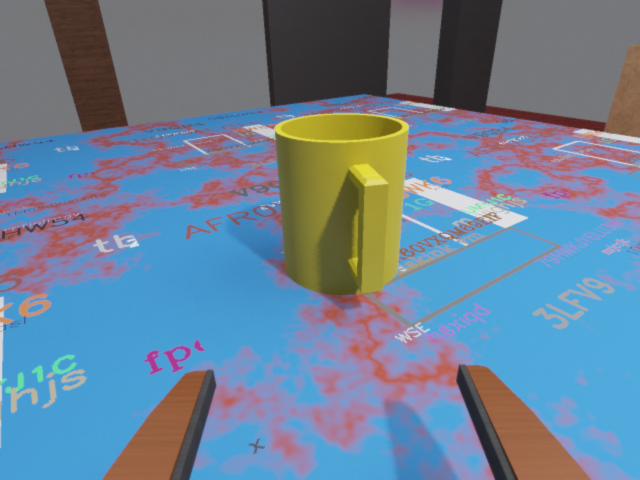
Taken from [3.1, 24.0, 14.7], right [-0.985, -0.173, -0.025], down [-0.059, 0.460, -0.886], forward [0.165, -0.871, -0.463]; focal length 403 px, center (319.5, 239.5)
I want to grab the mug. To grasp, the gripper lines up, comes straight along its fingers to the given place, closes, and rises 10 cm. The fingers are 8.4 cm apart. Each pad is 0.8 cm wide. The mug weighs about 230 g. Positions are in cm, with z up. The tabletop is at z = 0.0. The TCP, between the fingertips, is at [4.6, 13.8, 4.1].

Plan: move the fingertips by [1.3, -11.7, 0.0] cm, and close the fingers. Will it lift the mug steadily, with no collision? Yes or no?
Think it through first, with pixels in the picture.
Open fingertips: [272, 228] and [411, 224]
Their height above the table: 4.1 cm
Way in: clear.
The fingers overlap it by 4.0 cm from their tips.
Width at the pads: 4.4 cm
Once gripped, the pads press on it head-on.
Weight: about 230 g
Center of mass: [343, 212]
The pads can hold that.
Answer: Yes

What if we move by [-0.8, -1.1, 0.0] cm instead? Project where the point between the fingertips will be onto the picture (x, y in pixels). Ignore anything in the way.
[361, 353]

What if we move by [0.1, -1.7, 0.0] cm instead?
[339, 340]

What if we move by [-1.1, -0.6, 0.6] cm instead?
[368, 351]

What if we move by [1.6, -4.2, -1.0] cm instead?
[313, 316]

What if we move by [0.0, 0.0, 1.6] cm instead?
[335, 339]

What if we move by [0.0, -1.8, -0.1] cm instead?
[342, 342]

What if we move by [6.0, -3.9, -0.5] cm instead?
[219, 305]

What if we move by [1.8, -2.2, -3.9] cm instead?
[302, 397]
